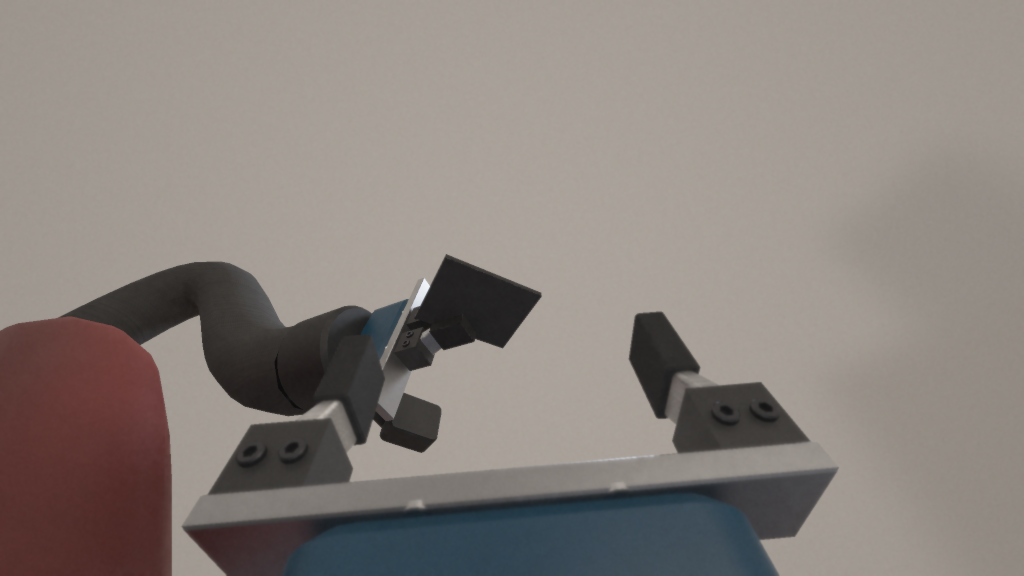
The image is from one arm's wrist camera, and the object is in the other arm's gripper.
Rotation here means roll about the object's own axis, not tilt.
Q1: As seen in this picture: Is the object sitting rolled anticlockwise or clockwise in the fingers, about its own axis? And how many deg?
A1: anticlockwise, 6°
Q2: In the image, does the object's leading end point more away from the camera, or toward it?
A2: toward
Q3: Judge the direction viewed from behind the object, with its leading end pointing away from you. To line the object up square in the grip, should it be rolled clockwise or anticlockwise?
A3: anticlockwise
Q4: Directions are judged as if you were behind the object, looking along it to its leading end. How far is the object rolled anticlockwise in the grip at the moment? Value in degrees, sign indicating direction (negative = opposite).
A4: -6
